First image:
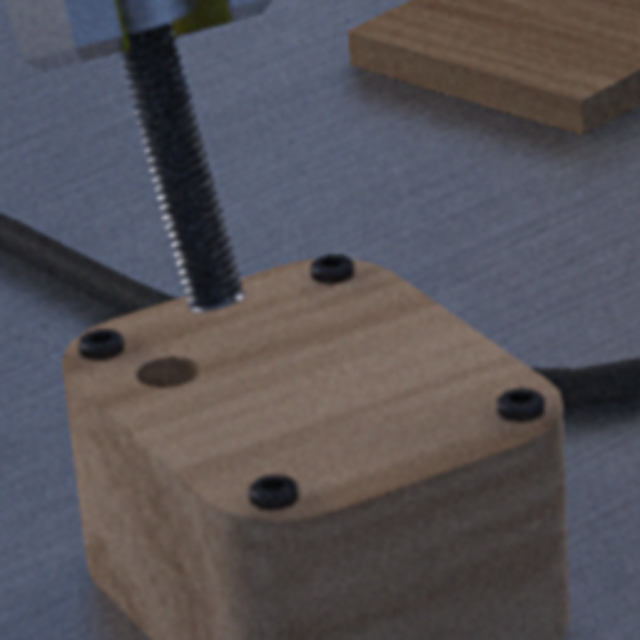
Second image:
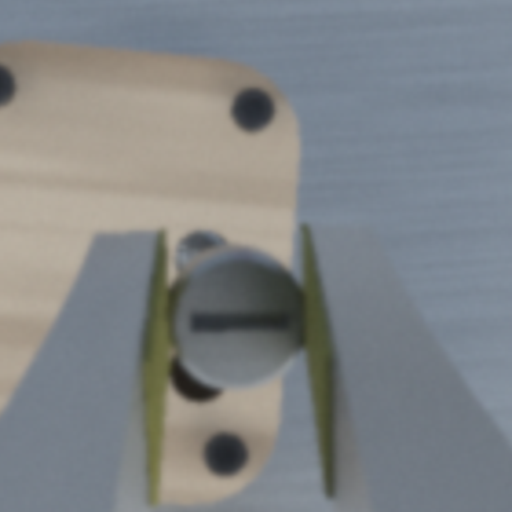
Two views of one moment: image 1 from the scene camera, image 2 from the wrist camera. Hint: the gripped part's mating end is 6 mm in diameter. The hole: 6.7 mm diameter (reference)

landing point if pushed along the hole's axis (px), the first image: (228, 410)
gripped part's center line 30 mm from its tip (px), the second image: (234, 313)
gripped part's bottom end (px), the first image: (217, 302)
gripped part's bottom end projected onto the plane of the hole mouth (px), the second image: (197, 270)
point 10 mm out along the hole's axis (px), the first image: (158, 286)

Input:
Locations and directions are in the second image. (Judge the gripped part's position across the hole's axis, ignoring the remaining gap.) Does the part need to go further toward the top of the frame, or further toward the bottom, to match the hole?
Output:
Further toward the bottom
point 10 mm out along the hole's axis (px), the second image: (204, 368)
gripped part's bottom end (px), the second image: (202, 258)
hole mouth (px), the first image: (167, 372)
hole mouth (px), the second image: (200, 371)

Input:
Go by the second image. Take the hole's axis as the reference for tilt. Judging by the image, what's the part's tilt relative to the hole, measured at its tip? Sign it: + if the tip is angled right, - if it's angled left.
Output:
-2°

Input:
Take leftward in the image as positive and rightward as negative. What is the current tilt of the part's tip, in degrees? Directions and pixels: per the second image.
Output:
2°

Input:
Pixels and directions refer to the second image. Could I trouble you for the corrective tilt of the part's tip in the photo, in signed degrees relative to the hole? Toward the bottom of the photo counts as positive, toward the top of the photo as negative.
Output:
+15°
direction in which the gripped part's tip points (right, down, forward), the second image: [-0.13, -0.15, 0.98]
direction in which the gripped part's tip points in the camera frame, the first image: [0.26, 0.92, 0.31]
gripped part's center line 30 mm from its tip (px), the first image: (138, 12)

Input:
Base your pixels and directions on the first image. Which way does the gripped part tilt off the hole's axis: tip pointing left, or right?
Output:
right

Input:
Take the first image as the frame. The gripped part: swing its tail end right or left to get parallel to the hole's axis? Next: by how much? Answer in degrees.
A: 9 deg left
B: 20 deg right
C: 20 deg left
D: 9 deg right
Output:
D
